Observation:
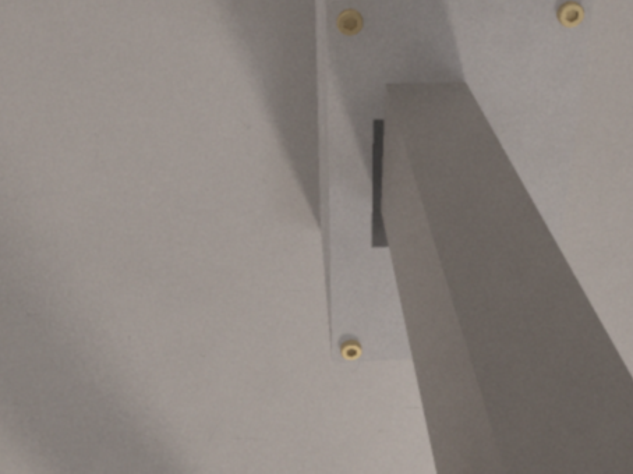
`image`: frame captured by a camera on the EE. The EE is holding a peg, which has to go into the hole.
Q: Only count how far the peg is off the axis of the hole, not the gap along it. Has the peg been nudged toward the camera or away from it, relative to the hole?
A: Toward it
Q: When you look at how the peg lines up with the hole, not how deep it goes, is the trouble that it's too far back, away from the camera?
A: No
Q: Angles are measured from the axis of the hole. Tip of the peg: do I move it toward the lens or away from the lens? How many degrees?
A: Toward the lens, 1.9°
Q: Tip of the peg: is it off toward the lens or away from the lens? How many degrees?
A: Away from the lens, 1.9°
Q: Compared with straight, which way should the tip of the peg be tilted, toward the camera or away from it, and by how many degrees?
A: Toward the camera, 1.9°
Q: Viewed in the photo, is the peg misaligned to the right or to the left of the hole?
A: Right
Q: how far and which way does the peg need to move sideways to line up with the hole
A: 4 mm left
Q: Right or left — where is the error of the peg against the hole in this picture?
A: Right
